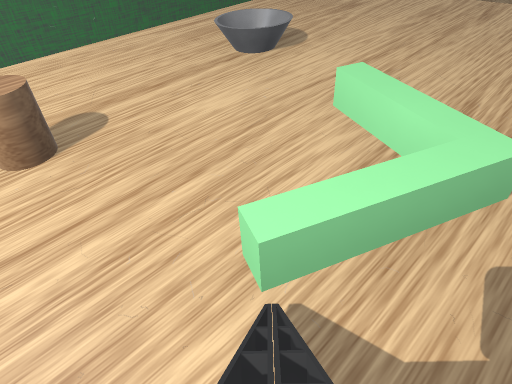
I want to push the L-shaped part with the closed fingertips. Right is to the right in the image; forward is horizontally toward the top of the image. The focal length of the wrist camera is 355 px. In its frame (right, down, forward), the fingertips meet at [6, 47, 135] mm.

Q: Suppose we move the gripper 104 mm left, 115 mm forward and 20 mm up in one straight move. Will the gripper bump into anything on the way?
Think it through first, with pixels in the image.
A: Path of the gripper's tip: [272, 314] to [92, 128]
Height above the table: 12 mm to 33 mm
Nothing is in the way.
Answer: No.

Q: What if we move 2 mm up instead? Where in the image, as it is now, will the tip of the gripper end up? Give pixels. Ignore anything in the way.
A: [271, 311]
